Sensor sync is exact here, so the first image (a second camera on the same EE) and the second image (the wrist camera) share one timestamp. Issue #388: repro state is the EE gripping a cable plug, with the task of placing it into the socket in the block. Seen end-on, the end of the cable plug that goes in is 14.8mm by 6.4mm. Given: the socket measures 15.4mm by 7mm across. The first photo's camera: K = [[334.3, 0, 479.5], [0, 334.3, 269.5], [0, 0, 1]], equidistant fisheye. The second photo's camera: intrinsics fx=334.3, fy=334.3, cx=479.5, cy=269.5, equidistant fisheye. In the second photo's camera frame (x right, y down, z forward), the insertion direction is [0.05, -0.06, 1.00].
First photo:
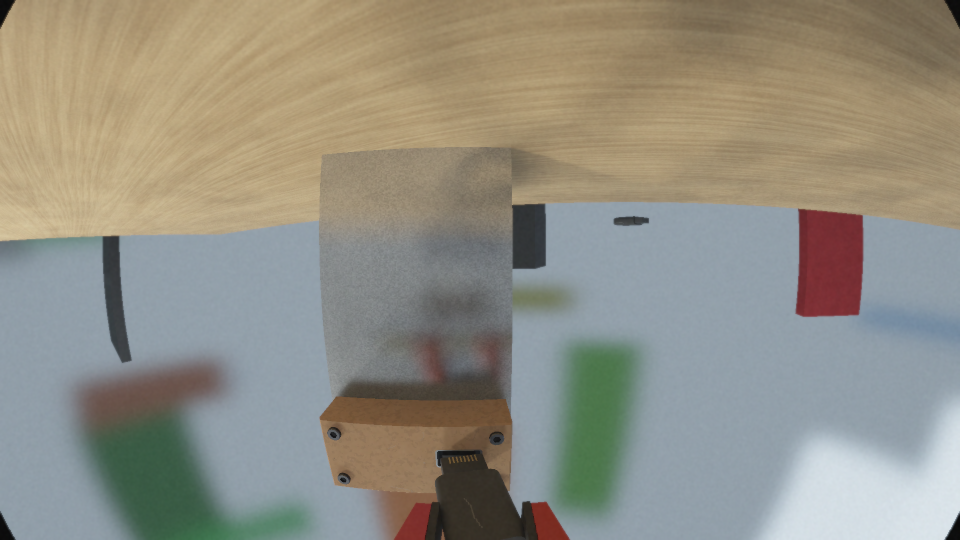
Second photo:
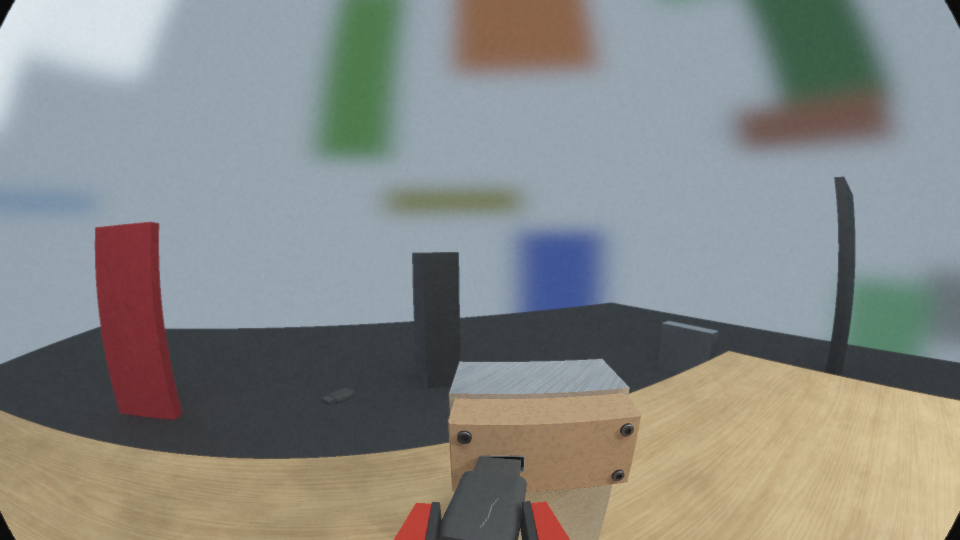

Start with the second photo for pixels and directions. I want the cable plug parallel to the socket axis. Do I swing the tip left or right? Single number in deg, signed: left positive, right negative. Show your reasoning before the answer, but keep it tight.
Tip at (499, 465)
30 mm back along its center line: (482, 522)
If it were straight, that would be at (499, 524)
The difference has a component of 17.6 px left
At about 3.63 px/mm, that's 17.6 / 3.63 = 4.8 mm
Its tail end leans asin(4.8 / 30) = 9° that way, so its tip points right
=> 9
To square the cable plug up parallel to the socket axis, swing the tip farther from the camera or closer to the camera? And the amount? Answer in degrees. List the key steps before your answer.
Tip at (499, 465)
30 mm back along its center line: (482, 522)
If it were straight, that would be at (499, 524)
The difference has a component of 1.2 px closer to the camera
At about 2.26 px/mm, that's 1.2 / 2.26 = 0.5 mm
Its tail end leans asin(0.5 / 30) = 1° that way, so its tip points farther from the camera
=> 1 degree closer
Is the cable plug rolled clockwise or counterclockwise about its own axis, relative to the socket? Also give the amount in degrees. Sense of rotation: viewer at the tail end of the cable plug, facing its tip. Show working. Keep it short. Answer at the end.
Across its tip, its midline runs from (479, 462) to (520, 466)
Matched to the socket, that would run from (479, 462) to (520, 466)
So it's rolled about 0°
=> 0 degrees
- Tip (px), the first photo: (461, 462)
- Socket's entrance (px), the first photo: (459, 458)
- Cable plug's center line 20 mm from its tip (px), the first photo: (473, 499)
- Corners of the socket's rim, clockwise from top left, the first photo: (436, 451), (480, 450), (481, 465), (437, 466)
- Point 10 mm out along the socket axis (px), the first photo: (459, 475)
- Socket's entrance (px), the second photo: (502, 464)
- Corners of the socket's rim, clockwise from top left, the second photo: (480, 456), (524, 456), (523, 471), (480, 471)
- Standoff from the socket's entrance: 1.3 mm
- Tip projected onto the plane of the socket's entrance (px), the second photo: (499, 462)
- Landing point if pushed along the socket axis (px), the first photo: (461, 460)
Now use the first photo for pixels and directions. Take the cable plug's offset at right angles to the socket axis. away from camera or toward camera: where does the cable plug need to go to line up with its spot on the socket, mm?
toward camera, 0.7 mm
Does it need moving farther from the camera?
No.
